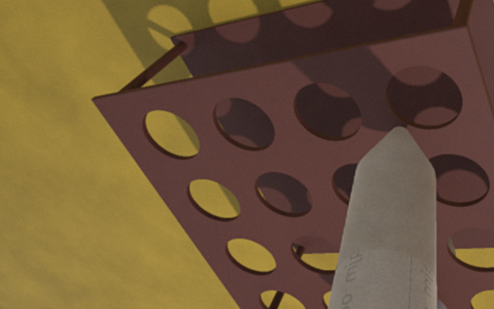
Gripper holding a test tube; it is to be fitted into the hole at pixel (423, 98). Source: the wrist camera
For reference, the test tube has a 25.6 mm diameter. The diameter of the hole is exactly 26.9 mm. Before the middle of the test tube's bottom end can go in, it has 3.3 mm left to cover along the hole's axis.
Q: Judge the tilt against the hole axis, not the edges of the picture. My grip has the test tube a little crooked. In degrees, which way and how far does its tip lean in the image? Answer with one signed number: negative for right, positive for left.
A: 8.7°
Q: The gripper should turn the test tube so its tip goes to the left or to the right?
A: So the tip goes to the right.
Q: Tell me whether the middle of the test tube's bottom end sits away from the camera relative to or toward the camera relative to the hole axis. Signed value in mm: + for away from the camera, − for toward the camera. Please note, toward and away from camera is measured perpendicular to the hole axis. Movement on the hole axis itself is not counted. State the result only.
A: 16
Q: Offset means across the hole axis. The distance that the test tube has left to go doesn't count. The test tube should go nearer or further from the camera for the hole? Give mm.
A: Nearer, 16 mm.
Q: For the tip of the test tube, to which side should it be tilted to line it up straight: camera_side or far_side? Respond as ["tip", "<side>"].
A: ["tip", "camera_side"]
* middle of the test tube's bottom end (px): (399, 133)
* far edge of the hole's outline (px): (414, 127)
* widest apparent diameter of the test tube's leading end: 18 px
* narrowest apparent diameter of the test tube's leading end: 14 px
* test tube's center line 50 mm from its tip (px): (388, 246)
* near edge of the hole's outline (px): (434, 68)
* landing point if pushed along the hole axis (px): (401, 128)
